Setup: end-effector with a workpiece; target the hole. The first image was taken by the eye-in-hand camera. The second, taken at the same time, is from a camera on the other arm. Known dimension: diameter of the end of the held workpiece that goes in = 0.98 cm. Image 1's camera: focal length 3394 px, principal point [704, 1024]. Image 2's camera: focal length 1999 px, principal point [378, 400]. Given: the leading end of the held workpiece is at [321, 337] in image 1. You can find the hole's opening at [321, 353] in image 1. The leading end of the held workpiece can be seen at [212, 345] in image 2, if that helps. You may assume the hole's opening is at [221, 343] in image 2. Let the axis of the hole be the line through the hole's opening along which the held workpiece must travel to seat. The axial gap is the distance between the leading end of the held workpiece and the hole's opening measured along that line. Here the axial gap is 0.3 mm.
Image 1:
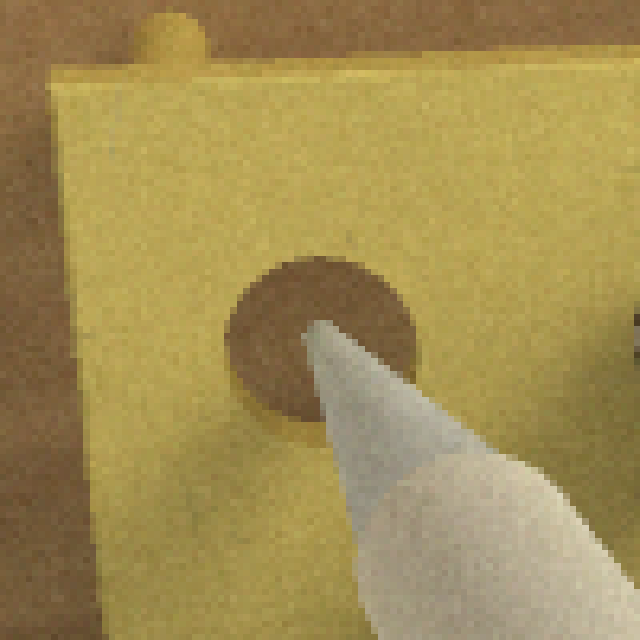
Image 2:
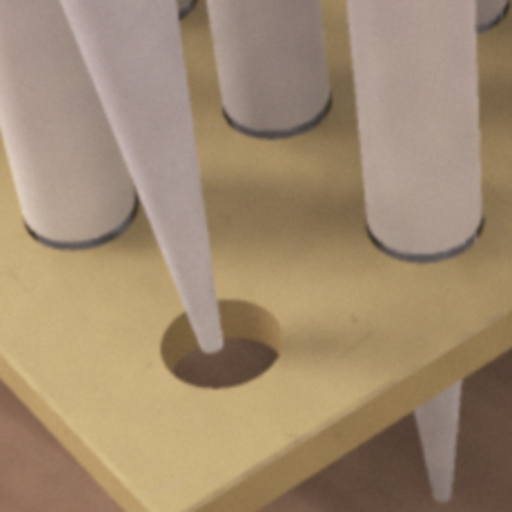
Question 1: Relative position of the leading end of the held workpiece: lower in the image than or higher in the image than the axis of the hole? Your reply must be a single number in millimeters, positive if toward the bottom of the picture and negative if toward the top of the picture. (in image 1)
-1.0
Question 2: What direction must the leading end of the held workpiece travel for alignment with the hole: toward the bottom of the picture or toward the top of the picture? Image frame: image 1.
Down
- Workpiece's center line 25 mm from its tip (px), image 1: [402, 460]
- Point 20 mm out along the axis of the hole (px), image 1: [328, 452]
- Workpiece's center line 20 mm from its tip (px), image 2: [163, 163]
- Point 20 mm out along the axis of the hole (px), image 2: [192, 177]
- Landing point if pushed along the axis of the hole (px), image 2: [212, 348]
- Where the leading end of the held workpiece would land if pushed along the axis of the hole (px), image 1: [321, 336]
